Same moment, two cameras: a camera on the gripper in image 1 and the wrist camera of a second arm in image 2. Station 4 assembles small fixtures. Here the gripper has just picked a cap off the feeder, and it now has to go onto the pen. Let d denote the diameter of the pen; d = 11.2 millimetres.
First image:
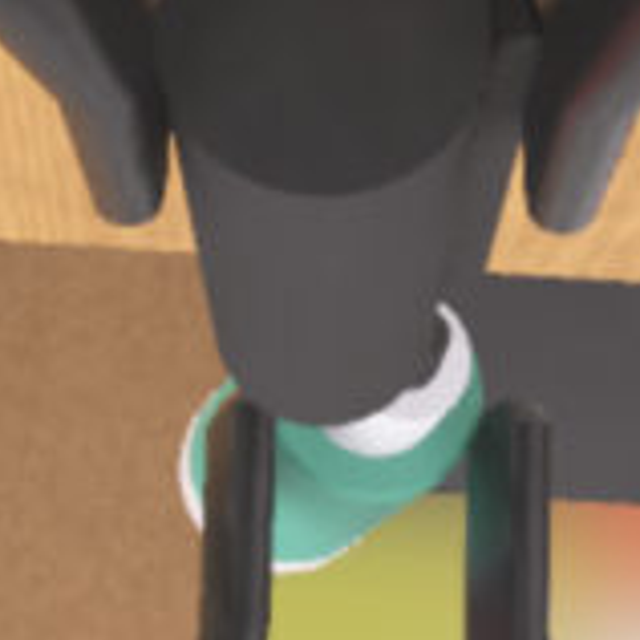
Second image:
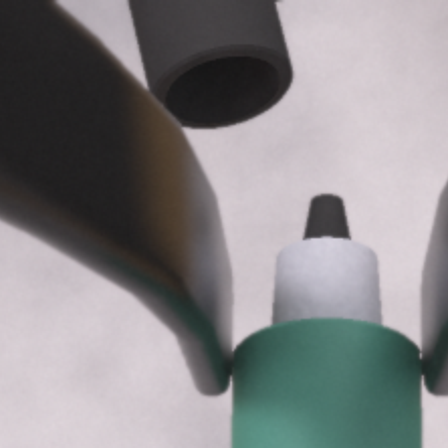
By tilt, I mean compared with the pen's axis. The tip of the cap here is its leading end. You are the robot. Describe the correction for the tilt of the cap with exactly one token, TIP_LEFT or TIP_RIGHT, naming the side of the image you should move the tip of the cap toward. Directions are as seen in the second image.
TIP_LEFT

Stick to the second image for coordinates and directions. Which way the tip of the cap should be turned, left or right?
It should be turned to the left.

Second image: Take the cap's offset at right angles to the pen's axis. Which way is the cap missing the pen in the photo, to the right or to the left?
It's missing it to the left.

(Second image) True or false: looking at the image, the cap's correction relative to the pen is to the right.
True

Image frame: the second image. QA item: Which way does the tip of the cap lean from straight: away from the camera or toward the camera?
The tip leans 2° away from the camera.

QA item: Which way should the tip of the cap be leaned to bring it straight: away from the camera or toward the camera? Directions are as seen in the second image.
The tip should be leaned 2° toward the camera.

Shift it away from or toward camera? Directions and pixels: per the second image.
Away

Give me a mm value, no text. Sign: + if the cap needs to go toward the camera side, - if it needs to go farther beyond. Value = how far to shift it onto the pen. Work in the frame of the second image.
-2

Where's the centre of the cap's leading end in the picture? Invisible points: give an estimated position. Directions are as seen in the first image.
[323, 320]

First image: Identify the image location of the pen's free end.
[429, 332]

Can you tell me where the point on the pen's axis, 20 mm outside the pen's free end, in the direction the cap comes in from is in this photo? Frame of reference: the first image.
[518, 250]

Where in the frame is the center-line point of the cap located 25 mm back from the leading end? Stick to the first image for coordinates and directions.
[323, 217]

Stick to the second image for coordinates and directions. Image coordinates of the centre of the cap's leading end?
[223, 91]

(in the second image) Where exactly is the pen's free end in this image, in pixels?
[327, 201]

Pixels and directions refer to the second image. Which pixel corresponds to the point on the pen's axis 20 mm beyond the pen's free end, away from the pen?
[327, 27]

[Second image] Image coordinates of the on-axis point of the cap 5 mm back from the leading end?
[212, 47]

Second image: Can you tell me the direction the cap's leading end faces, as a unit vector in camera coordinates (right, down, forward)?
[0.23, 0.95, -0.18]

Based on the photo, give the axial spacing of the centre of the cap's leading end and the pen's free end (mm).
11

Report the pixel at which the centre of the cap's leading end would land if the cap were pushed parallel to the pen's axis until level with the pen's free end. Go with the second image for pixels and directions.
[221, 187]

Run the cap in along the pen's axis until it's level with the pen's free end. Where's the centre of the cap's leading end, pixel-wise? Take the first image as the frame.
[288, 360]

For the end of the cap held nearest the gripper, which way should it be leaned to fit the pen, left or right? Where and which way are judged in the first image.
right

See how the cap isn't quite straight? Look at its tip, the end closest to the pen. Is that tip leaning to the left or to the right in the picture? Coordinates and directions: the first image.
Right
